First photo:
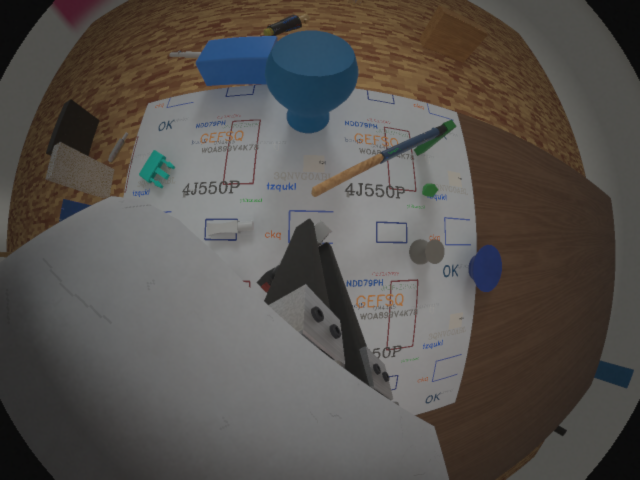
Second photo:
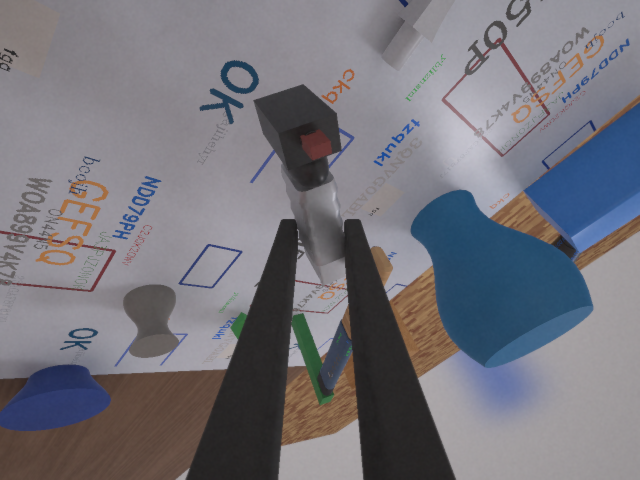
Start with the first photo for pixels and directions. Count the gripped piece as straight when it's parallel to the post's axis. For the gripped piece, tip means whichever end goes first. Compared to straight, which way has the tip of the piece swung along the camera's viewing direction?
Toward the camera
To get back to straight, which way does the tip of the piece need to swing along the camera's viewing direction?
Away from the camera
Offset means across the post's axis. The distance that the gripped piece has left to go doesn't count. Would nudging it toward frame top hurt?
No
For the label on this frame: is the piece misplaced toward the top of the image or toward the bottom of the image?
Bottom
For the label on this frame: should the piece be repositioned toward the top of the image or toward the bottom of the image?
Top
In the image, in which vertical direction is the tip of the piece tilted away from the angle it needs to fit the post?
Up
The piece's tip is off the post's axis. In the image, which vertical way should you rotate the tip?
Down
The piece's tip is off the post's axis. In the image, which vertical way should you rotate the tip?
Down
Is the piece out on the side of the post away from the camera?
No
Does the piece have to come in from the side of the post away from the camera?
No
